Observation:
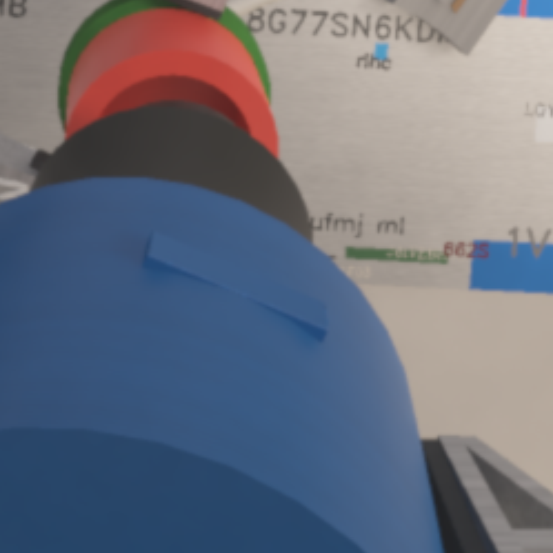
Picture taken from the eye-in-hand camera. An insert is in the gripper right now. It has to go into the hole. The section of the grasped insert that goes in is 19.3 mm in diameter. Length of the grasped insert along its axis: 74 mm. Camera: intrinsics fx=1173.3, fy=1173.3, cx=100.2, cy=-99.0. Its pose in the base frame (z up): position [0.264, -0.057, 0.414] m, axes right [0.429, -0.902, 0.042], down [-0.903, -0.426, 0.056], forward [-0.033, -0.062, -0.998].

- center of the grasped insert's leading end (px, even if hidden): [176, 176]
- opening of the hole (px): [171, 152]
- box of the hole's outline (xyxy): [89, 74, 253, 227]
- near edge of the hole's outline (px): [161, 75]
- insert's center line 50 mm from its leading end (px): [128, 475]
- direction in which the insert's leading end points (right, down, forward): [0.13, -0.21, 0.97]
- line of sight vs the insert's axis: 26 degrees
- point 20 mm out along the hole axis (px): [181, 230]
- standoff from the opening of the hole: 10.7 mm
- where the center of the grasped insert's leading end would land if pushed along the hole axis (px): [171, 138]
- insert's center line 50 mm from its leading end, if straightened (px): [216, 477]
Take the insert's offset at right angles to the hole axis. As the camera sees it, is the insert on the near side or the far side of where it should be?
the near side
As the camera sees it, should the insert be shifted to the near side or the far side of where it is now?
the far side
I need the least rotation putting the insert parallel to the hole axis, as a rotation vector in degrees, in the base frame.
[6, 3, 1]
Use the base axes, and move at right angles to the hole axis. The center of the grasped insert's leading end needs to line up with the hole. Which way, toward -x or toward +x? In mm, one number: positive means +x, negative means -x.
-1.6
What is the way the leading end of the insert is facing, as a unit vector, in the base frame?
[0.21, -0.09, -0.97]
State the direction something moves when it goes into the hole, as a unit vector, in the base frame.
[0.16, 0.02, -0.99]
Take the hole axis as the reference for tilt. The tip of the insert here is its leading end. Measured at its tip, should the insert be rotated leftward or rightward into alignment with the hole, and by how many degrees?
Leftward, 7°
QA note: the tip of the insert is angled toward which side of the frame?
Right
